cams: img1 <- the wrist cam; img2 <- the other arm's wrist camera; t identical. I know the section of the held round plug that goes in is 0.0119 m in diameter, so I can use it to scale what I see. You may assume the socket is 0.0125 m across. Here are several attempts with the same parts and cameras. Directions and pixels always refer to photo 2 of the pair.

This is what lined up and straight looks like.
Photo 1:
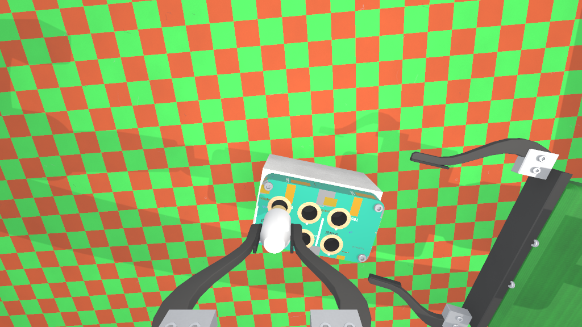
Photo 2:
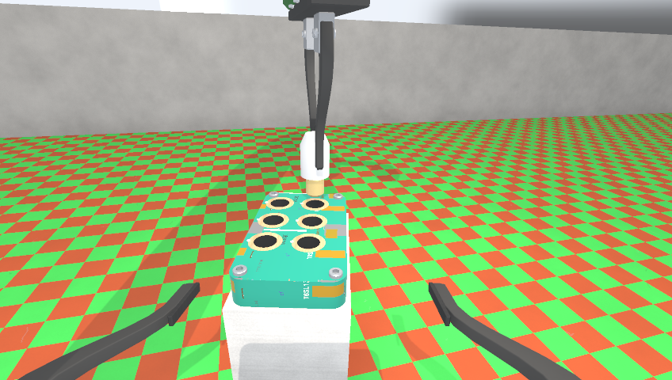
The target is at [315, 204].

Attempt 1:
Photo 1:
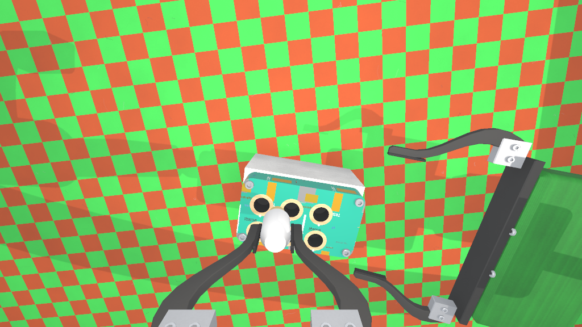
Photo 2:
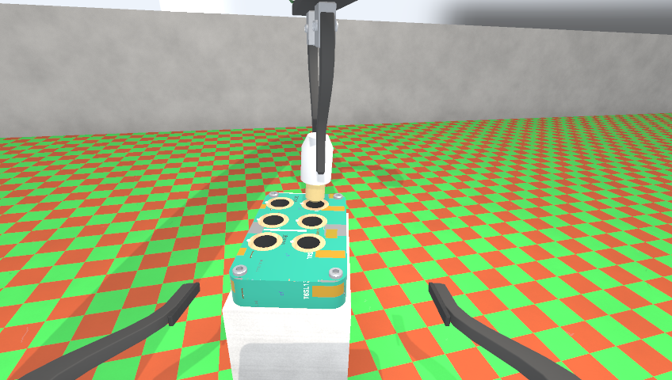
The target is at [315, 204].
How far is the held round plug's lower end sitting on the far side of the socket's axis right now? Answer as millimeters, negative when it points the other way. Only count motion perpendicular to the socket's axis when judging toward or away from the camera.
-13
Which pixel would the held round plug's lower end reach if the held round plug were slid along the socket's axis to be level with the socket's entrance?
[314, 213]
